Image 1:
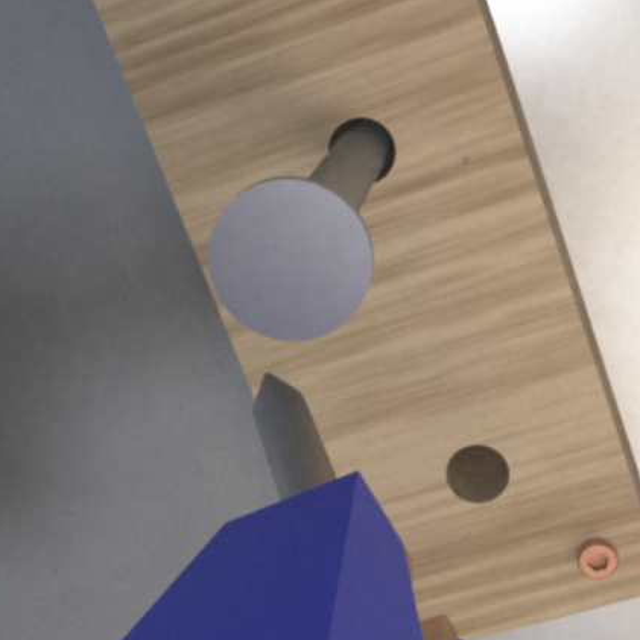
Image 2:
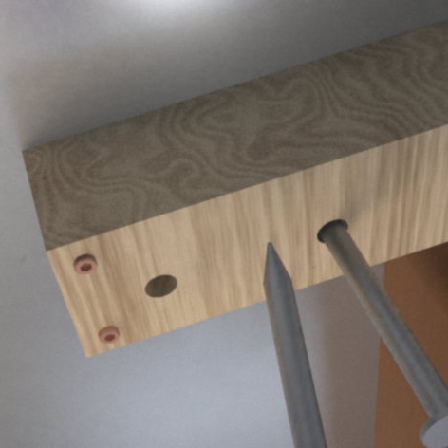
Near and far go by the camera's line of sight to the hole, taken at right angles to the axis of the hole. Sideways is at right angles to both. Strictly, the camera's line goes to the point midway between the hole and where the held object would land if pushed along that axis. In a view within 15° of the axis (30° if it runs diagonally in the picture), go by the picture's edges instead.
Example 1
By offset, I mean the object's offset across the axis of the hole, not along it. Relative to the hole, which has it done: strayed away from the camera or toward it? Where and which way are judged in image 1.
toward

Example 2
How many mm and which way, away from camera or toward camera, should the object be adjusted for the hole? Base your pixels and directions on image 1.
7.7 mm away from the camera.

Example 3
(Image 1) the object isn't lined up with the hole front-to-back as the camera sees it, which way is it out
forward, toward the camera

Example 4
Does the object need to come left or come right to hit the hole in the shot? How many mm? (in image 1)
Right, 21.2 mm

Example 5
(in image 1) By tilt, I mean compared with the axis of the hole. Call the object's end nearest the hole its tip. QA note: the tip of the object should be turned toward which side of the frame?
Right

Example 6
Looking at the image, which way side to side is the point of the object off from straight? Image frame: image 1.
Left

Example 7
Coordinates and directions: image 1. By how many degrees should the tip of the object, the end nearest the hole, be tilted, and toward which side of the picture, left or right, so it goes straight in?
19° to the right
